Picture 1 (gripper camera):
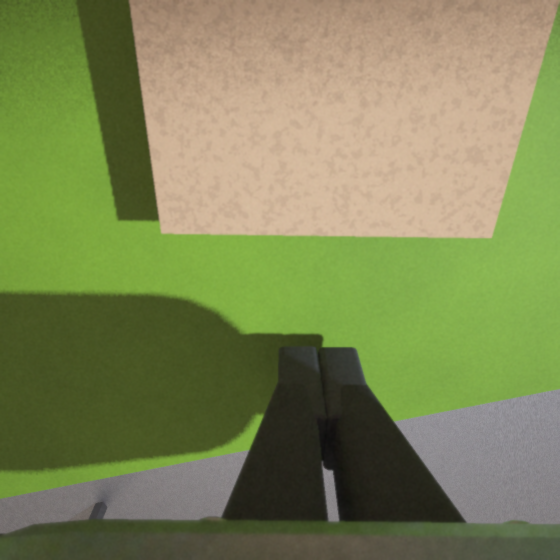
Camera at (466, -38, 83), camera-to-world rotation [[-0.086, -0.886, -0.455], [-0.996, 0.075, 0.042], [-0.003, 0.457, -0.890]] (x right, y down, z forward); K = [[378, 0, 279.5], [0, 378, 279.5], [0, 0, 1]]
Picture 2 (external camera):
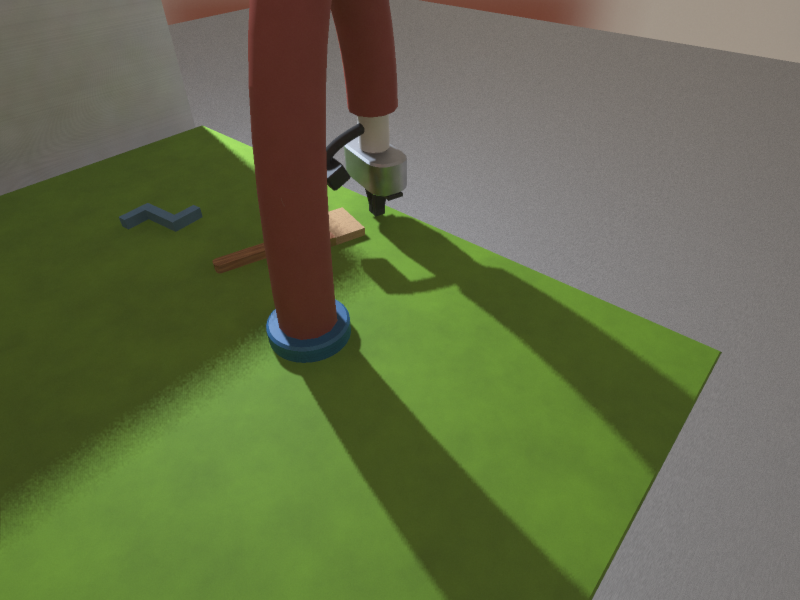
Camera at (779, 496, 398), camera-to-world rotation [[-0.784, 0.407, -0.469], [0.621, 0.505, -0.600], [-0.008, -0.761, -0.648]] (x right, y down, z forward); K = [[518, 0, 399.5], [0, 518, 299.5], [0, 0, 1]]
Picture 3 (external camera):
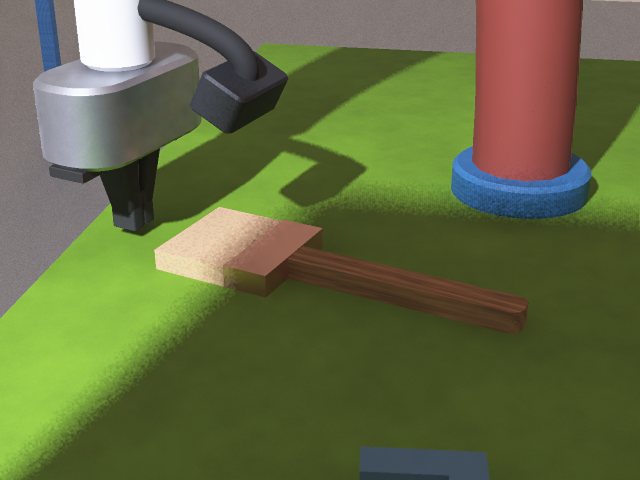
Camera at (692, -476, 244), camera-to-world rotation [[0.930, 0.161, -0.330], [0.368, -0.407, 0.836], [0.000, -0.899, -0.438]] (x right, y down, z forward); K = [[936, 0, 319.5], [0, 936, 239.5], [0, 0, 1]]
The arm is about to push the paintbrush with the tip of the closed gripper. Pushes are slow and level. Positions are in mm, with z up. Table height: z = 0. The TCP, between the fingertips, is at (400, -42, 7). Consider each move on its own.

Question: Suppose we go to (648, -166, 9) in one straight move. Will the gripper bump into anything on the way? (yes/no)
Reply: yes

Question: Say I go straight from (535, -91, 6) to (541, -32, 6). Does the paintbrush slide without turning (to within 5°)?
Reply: No

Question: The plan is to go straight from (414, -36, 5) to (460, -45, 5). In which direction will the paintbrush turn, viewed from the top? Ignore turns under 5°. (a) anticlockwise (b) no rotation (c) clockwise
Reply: b

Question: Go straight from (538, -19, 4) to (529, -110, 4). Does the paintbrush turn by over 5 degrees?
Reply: Yes.

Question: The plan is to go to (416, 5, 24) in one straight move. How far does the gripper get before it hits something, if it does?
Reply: All the way

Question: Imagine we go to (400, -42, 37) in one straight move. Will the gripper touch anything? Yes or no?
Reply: No
